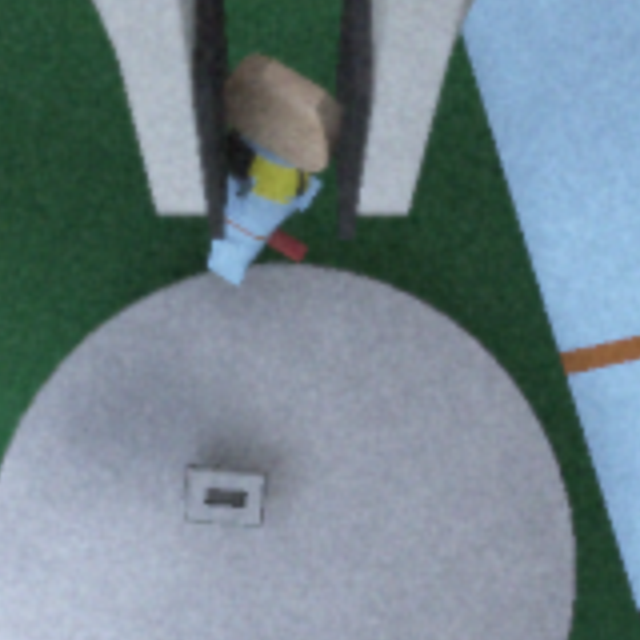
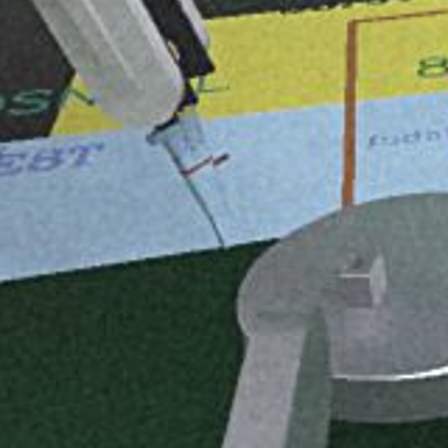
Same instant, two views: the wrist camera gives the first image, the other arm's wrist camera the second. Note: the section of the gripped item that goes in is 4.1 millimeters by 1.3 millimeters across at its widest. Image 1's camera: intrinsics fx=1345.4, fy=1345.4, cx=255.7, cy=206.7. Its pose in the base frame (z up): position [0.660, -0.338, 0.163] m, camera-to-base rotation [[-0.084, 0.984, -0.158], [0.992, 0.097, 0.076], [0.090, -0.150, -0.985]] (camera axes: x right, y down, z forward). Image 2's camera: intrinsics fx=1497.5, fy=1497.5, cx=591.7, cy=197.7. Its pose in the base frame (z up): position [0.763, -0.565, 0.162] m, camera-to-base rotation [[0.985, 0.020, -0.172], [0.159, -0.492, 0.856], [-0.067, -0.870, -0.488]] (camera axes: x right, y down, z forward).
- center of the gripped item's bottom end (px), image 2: (232, 242)
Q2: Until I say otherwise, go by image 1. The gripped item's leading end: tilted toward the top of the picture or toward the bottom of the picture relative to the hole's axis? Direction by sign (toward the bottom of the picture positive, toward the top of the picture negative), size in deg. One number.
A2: 14
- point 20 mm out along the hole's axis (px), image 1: (240, 510)
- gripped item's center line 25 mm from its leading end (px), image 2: (179, 130)
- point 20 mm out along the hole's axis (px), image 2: (345, 173)
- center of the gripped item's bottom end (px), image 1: (225, 272)
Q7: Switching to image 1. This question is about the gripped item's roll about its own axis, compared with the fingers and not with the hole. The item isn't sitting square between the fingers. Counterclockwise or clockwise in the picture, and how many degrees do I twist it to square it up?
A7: Counterclockwise, 31°
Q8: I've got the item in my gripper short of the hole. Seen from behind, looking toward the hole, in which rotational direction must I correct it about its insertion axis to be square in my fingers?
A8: Counter-clockwise
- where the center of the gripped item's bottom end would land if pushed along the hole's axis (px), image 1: (221, 277)
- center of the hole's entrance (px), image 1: (226, 498)
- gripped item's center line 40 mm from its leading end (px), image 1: (285, 107)
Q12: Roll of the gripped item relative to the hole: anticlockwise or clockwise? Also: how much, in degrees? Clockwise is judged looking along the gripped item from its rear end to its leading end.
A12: clockwise, 28°
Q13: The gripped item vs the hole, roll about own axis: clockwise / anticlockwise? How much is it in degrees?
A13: clockwise, 28°
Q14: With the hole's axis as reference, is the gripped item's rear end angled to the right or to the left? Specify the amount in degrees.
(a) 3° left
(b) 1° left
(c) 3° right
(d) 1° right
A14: c
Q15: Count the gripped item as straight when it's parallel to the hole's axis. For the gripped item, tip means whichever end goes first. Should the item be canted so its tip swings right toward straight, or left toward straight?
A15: Right
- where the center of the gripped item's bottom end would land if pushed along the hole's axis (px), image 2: (237, 266)
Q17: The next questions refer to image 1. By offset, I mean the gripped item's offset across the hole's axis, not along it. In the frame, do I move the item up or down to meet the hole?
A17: down
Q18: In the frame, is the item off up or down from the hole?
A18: up
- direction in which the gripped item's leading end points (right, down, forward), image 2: [0.30, 0.87, 0.40]
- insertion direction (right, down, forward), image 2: [0.07, 0.87, 0.49]
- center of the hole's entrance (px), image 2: (360, 263)
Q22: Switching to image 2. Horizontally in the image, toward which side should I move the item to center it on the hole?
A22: The right.
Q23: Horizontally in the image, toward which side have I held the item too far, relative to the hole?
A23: The left.
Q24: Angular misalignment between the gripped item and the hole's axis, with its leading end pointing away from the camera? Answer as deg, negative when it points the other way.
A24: -8
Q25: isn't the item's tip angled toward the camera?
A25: yes
